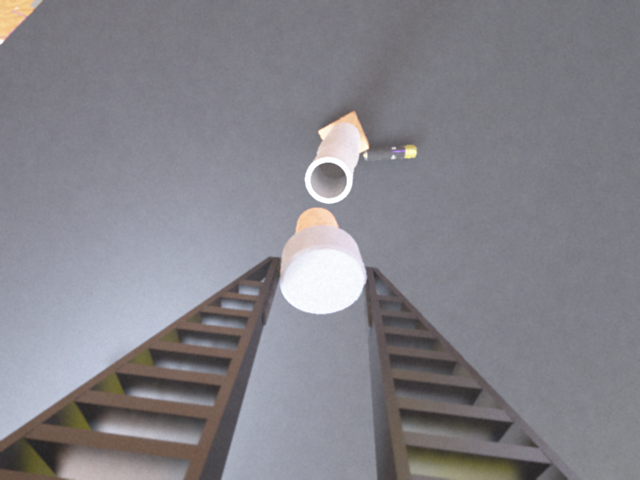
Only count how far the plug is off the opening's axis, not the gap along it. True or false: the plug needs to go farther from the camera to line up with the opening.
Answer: False
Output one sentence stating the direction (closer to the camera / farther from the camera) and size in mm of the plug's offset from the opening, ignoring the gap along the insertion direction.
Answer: The plug is 7.6 mm farther from the camera.
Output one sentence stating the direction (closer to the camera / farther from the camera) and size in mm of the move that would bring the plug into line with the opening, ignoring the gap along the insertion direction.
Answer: Move it 7.6 mm closer to the camera.
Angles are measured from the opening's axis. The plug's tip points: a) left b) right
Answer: a
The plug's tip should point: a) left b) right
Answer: b
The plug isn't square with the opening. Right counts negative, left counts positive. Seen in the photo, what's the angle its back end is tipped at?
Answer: -11.6°
